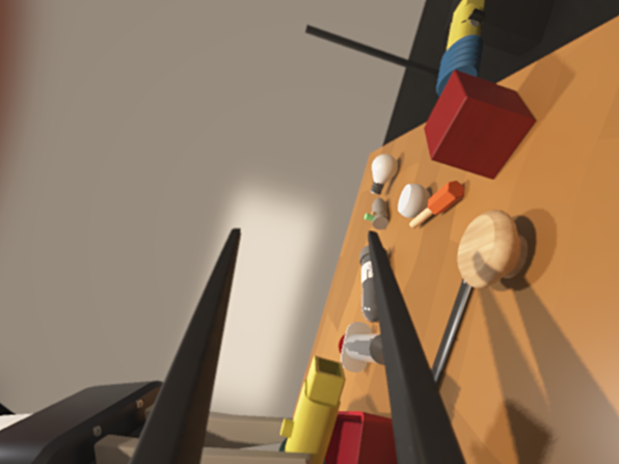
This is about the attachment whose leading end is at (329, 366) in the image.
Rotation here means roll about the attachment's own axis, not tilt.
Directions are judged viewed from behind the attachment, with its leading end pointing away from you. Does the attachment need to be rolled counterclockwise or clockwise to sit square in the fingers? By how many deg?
counterclockwise, 13°
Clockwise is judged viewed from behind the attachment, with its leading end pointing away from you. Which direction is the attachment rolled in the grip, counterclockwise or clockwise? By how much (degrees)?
clockwise, 13°
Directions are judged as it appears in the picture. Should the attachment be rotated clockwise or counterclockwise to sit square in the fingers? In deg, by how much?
clockwise, 13°
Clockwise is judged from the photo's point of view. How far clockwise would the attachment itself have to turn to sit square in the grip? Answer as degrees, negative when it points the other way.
13
